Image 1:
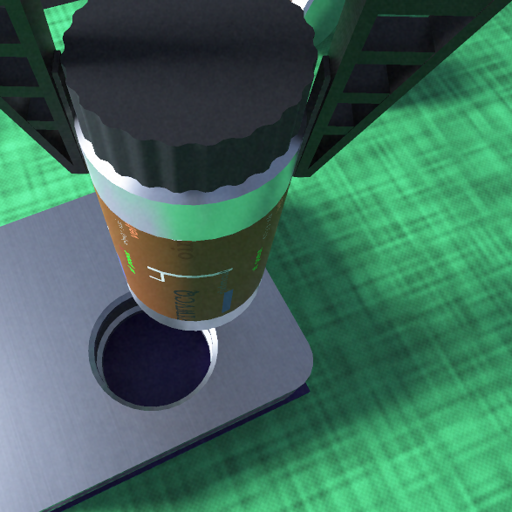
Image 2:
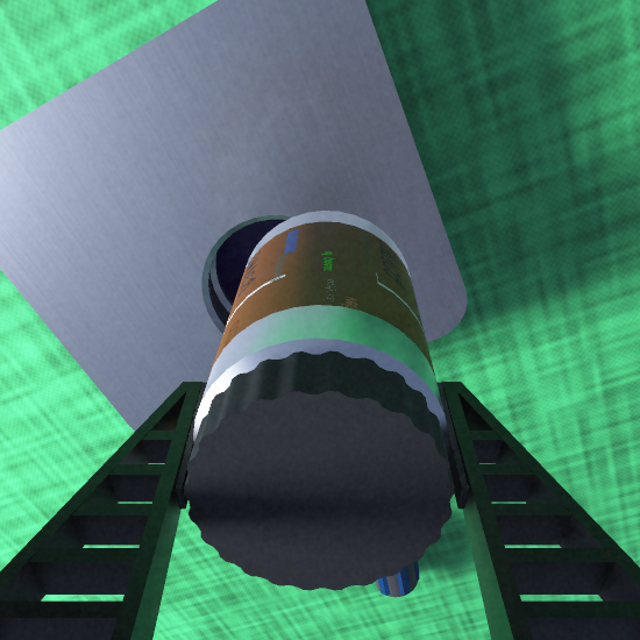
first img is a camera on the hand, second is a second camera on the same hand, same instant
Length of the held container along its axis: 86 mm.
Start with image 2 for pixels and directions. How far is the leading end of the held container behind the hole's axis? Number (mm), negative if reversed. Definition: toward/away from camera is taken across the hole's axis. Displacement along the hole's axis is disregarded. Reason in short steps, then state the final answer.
Image 2: leading end at x=326, y=293, hole at x=278, y=292
Image 1: leading end at x=194, y=269, hole at x=153, y=345
Let g be the gap along the axis, d the offset away from image 2's camera, and s the offset to the right in image 2
s ≈ 15.0 mm
In image 2 it looks -1.9 mm out along the axis: 0.42 g + 0.91 d - 0.07 s = -1.9
In image 1 it looks 22.5 mm out along the axis: 0.3 g - 0.89 d - 0.35 s = 22.5
Solving: g = 37.9 mm, d = -18.4 mm
Answer: -18.4
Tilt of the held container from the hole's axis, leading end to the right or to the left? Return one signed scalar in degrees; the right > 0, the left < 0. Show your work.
Leading end at x=326, y=293
50 mm back along its center line: x=323, y=387
If it were straight, that would be at x=327, y=390
The difference has a component of 4.6 px to the left
At about 4.58 px/mm, that's 4.6 / 4.58 = 1.0 mm
Its rear end leans asin(1.0 / 50) = 1° that way, so its leading end points to the right
Answer: +1
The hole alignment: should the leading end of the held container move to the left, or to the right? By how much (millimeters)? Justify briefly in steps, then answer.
Leading end at x=326, y=293, hole at x=278, y=292
Gap along the axis ≈ 38.0 mm
Pushed straight in, it lands at x=326, y=245
Its miss has a component of 43.7 px to the right
Scale that way ≈ 2.91 px/mm
Offset = 43.7 / 2.91 = 15.0 mm
Answer: 15.0 mm left
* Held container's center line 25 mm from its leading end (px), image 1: x=193, y=231
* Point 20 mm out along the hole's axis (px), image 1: x=149, y=330
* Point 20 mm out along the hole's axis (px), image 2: x=275, y=318
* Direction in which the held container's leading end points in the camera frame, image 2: [0.02, -0.58, 0.81]
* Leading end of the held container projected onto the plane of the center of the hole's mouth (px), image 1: x=193, y=308
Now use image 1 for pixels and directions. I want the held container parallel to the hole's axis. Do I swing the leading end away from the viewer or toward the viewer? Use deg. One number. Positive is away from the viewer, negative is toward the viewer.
+1
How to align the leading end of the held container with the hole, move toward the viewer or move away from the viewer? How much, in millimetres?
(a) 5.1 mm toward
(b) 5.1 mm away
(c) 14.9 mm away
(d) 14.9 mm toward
d
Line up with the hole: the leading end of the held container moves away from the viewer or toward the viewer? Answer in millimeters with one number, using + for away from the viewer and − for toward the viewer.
-14.9
